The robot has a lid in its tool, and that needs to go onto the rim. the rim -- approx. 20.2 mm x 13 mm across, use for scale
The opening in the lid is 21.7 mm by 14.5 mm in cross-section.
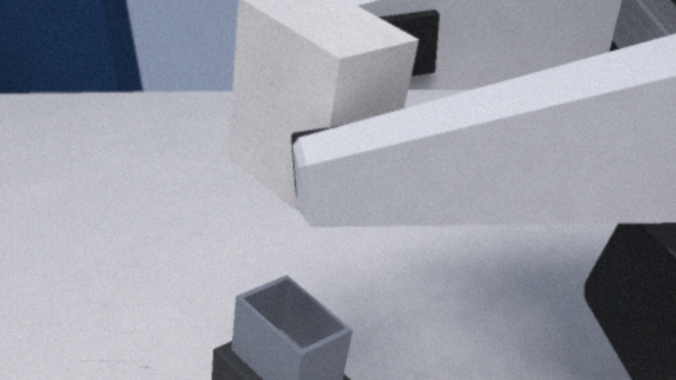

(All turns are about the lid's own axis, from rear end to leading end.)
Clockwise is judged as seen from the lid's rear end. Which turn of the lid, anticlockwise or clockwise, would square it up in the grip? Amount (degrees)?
clockwise, 29 deg
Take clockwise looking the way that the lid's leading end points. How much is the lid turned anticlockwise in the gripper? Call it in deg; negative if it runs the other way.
29
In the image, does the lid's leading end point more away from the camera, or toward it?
away
